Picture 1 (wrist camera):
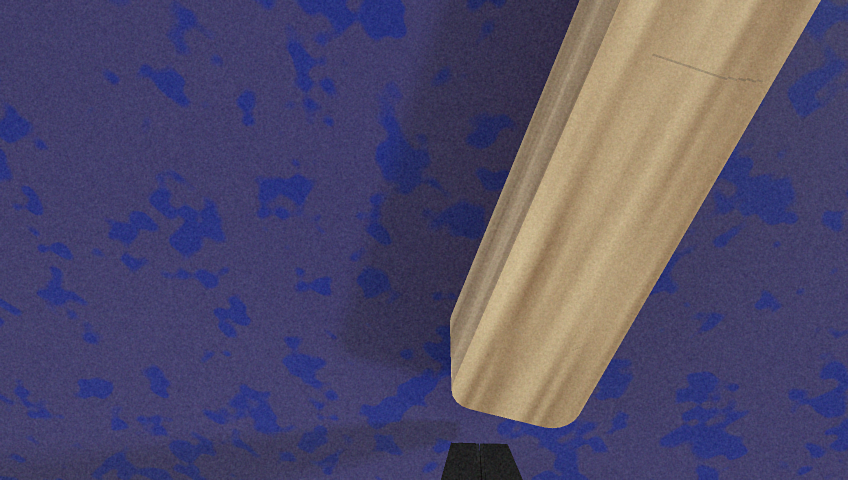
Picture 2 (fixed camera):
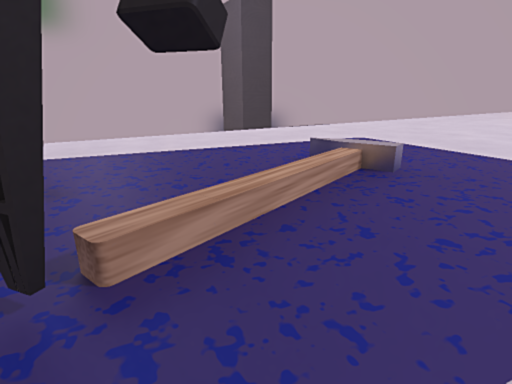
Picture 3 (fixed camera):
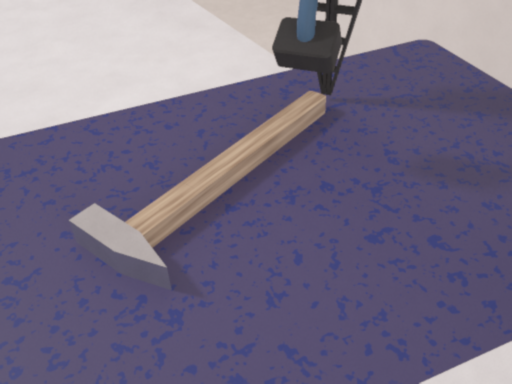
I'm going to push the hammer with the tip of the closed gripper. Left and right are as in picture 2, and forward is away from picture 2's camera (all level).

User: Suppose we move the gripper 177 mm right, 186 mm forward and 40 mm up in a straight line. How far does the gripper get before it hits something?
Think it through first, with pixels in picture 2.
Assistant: Path of the gripper's tip: (26, 287) to (374, 119)
Height above the table: 8 mm to 48 mm
After 16 mm, a finger hits the hammer at (92, 241).
Answer: About 16 mm
